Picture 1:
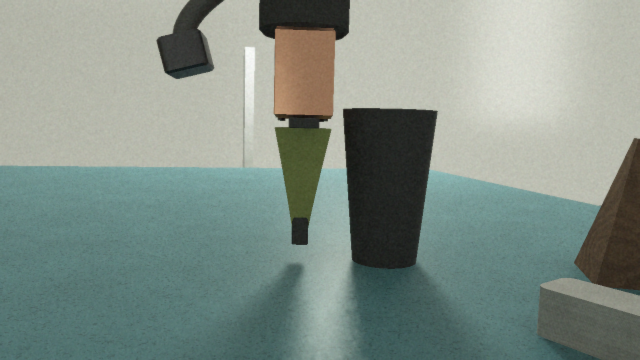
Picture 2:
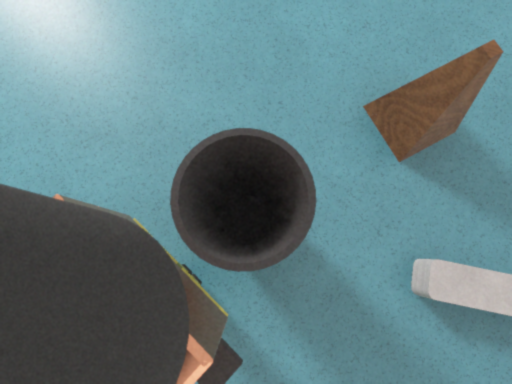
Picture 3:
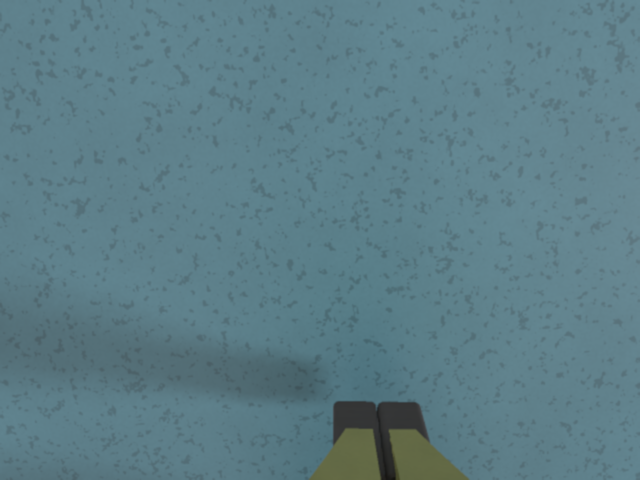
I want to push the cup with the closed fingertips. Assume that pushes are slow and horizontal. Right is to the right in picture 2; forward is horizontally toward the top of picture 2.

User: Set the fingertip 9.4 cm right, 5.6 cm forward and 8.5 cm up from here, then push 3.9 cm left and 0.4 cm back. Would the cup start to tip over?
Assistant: Yes.
